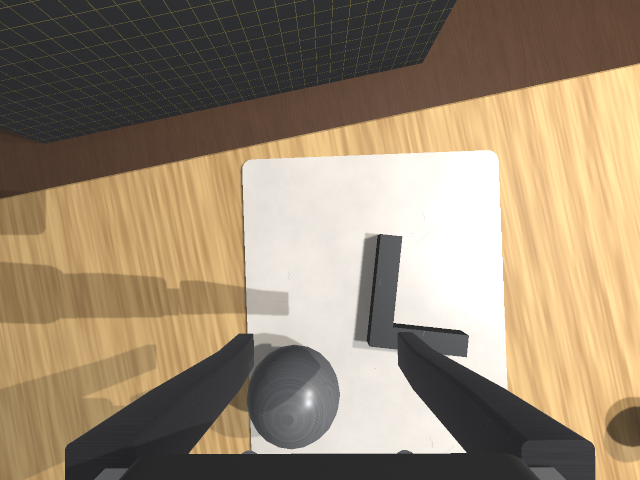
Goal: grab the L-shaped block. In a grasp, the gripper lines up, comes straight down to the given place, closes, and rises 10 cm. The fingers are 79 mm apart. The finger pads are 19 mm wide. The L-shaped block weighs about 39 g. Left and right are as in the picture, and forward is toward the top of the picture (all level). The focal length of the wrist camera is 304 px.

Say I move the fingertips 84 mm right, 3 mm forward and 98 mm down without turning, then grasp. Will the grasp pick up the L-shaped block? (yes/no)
no
